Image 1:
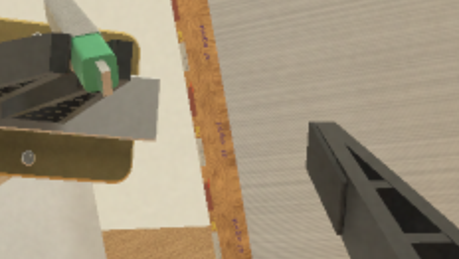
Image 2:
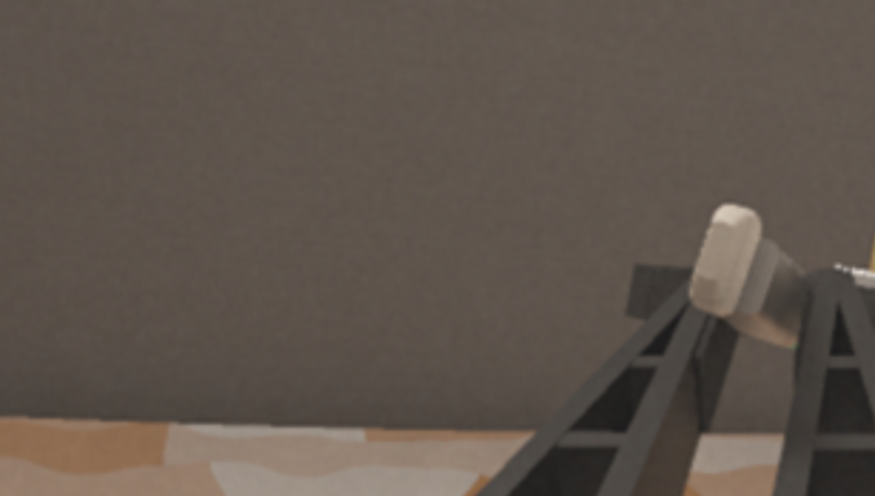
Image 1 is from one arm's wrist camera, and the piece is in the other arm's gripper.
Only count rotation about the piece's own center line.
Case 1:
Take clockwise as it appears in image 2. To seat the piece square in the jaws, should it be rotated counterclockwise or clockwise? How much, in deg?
Counterclockwise, 18°
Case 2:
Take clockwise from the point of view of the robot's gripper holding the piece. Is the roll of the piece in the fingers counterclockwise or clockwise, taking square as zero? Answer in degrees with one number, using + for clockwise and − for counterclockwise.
18
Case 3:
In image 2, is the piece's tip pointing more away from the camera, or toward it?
Away
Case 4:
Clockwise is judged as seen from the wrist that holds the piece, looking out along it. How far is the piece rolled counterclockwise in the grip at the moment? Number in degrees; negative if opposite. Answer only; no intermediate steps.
-18
